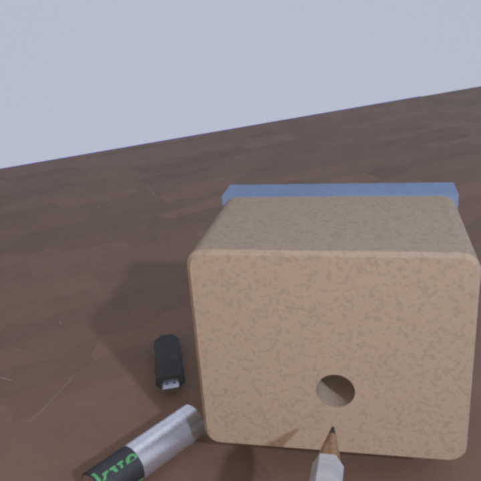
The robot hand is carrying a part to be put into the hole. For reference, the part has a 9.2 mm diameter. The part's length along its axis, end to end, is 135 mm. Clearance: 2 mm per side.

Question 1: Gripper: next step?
Move the part 3 mm nearer to the camera. Then slide it straight in.
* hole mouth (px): (335, 391)
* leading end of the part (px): (333, 427)
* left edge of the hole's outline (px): (316, 388)
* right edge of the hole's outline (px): (354, 393)
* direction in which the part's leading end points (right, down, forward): [0.22, -0.36, 0.90]
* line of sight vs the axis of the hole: 35.5°
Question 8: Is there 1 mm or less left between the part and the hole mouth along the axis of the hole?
no
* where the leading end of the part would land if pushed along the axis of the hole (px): (335, 398)
